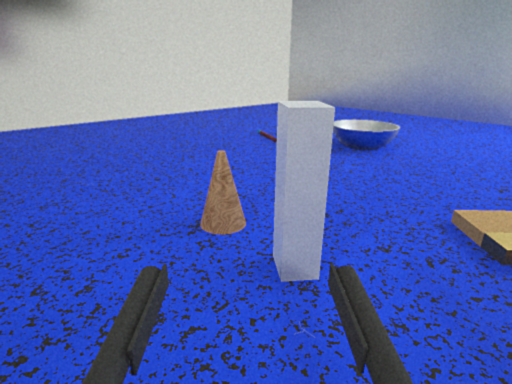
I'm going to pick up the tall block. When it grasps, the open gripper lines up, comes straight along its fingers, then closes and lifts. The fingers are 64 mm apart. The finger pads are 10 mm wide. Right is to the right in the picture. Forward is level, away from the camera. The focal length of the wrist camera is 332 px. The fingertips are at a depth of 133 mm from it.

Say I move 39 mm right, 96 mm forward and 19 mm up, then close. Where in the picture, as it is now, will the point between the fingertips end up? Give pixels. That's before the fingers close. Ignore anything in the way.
(311, 162)

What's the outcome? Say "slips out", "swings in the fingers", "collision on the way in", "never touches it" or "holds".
holds
